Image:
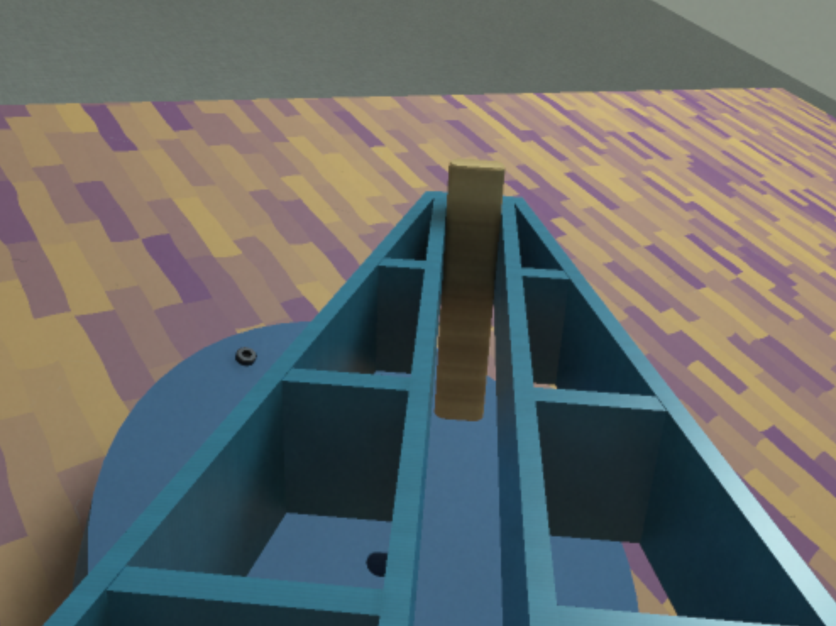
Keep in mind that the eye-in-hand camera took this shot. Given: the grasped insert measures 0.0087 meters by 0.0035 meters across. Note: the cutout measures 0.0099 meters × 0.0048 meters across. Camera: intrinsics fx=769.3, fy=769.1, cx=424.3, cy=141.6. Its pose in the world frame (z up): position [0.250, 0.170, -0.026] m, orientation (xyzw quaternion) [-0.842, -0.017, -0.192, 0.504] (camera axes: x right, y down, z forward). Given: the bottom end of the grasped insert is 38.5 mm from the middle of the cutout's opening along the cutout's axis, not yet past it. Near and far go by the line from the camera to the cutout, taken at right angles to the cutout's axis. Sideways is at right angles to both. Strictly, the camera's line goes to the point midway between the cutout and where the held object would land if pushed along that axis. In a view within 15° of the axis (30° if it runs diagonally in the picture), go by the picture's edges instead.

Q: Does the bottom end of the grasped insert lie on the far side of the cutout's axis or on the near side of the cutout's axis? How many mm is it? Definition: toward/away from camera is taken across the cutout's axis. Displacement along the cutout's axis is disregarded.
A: Far side, 2.8 mm

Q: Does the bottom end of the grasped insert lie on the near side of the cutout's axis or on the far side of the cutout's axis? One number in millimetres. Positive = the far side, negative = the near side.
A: 2.8

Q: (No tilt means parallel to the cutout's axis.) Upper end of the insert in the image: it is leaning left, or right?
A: left

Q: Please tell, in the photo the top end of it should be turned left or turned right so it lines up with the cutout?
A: right

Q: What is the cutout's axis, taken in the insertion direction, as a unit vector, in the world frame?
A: [0.00, 0.00, -1.00]

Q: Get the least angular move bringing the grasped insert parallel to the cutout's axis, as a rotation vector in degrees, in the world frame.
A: [8, 16, 0]

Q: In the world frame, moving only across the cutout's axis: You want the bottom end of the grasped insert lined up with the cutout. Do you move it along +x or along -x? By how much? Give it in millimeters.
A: -x, 0.1 mm

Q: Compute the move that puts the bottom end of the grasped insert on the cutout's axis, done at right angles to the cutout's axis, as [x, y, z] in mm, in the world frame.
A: [-0.1, -3.3, 0.0]

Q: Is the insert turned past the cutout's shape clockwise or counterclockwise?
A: clockwise

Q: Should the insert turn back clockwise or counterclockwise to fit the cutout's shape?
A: counterclockwise
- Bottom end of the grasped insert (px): (458, 414)
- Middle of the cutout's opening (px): (391, 564)
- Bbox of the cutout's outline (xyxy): [366, 552, 414, 577]
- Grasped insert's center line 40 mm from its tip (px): (473, 212)
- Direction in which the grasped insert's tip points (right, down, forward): [-0.04, 0.93, 0.37]
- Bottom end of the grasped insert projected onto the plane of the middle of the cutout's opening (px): (389, 549)
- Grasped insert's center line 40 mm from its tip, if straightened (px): (550, 236)
